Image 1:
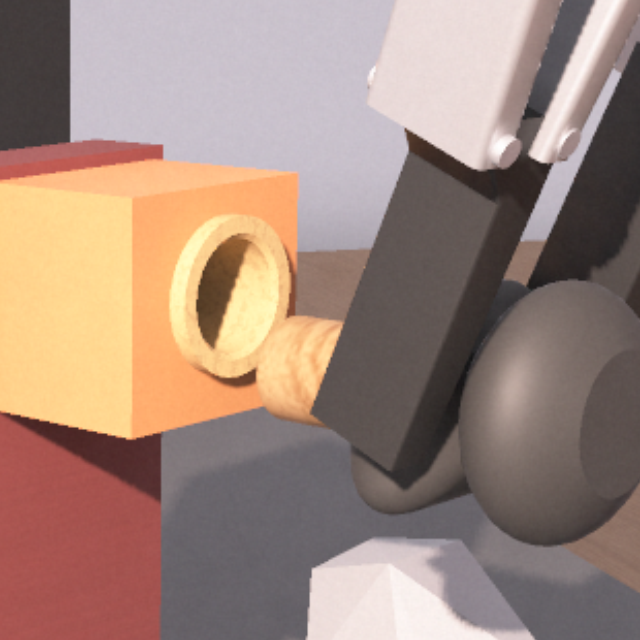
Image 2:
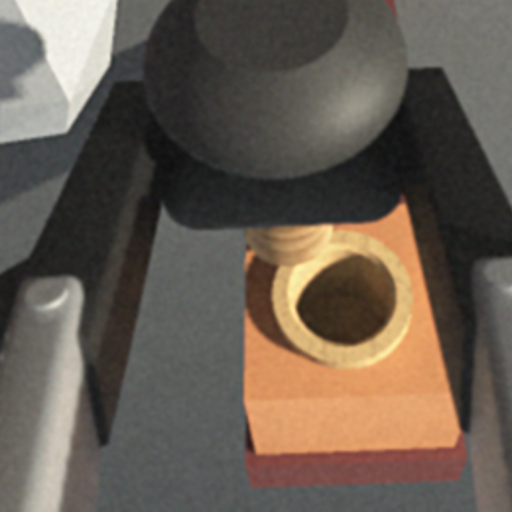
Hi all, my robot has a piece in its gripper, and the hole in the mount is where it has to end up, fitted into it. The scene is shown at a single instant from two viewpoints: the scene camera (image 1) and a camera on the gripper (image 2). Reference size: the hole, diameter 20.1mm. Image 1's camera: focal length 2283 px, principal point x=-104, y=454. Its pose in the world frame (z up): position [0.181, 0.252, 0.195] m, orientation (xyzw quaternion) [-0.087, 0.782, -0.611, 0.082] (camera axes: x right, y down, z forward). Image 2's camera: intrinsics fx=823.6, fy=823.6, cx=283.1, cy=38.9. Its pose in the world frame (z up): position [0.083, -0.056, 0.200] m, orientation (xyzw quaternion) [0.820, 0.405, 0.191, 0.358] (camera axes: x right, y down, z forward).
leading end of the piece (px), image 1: x=288, y=367
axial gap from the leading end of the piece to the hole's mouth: 2.9 mm
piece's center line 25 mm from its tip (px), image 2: x=283, y=161
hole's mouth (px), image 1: x=238, y=296
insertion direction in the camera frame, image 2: [0.04, 0.67, 0.74]
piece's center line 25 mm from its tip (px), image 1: x=406, y=387
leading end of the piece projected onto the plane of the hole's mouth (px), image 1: x=275, y=365
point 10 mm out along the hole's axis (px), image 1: x=284, y=303

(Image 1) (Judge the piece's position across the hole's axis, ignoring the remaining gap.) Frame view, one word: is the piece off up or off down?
down

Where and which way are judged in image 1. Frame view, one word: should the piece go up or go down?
up
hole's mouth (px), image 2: x=342, y=293
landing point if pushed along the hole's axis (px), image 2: x=288, y=234

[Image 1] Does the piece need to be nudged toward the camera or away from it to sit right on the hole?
Toward it
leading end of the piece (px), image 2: x=288, y=227
